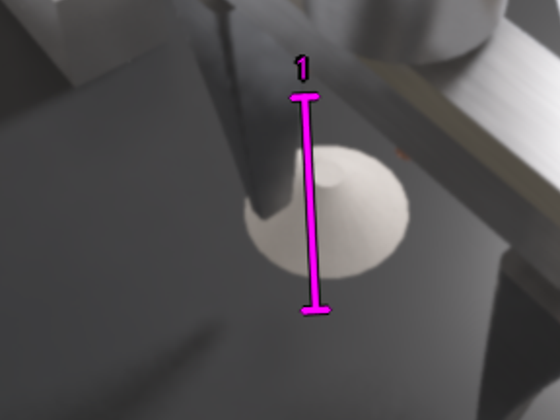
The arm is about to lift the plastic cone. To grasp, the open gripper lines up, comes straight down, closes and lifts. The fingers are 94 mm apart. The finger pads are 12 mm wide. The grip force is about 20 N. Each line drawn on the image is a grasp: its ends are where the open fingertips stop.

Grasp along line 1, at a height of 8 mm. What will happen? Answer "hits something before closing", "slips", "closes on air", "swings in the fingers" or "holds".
slips
